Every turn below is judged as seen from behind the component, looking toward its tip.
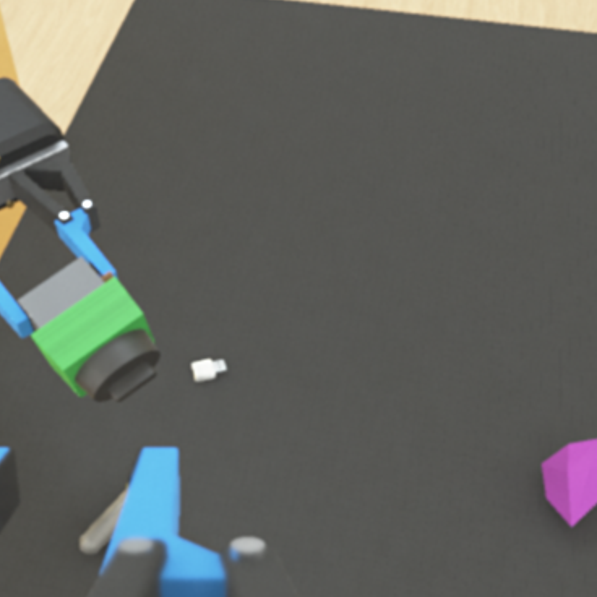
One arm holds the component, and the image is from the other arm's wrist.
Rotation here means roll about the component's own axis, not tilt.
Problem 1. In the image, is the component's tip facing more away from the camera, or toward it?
toward

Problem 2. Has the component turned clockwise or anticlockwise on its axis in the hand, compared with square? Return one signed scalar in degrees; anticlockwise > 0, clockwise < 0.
-10
